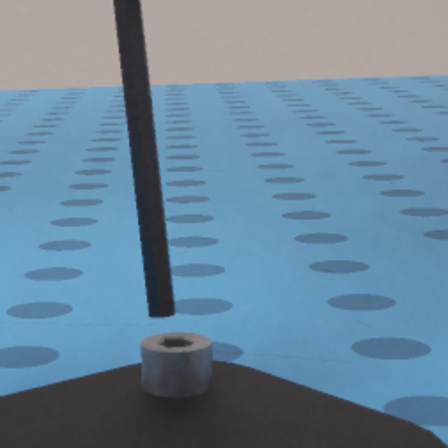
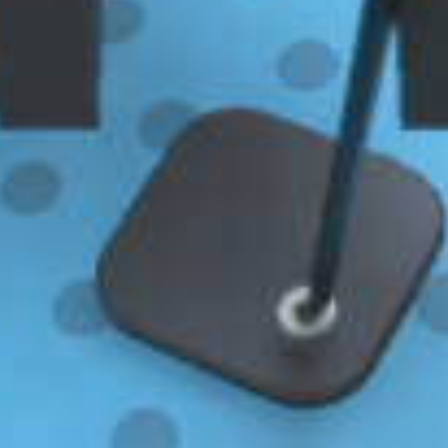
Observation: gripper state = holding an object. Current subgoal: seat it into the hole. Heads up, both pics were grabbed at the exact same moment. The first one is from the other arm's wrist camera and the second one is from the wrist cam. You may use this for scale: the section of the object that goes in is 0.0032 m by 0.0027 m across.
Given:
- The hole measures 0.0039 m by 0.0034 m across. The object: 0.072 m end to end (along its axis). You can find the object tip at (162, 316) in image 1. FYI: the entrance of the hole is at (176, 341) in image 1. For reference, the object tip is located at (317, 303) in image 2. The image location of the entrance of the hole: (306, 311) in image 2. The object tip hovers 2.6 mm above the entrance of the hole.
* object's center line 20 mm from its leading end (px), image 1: (141, 128)
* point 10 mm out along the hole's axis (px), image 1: (173, 249)
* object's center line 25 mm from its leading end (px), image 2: (335, 217)
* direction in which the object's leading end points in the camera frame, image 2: [0.00, 0.28, 0.96]
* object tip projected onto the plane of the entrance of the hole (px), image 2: (318, 313)
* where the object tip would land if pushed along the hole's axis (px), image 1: (163, 339)
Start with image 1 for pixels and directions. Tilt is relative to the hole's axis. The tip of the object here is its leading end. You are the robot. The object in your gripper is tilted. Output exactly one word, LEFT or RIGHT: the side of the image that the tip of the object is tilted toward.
RIGHT
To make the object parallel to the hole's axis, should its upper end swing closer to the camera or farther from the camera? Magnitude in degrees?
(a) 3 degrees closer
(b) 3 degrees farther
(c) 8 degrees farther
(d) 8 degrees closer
d
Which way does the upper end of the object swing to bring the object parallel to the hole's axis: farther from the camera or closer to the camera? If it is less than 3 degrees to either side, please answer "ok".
closer
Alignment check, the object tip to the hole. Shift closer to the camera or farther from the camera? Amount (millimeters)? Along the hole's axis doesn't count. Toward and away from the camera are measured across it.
1.0 mm closer
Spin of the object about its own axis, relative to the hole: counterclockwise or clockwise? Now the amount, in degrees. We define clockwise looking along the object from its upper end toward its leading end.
Can't tell exactly from this view: probably between 12 degrees counterclockwise and 40 degrees counterclockwise. A closer look or another angle would help.
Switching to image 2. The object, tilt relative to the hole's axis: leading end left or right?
left
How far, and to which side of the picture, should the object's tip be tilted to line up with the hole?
7° to the right
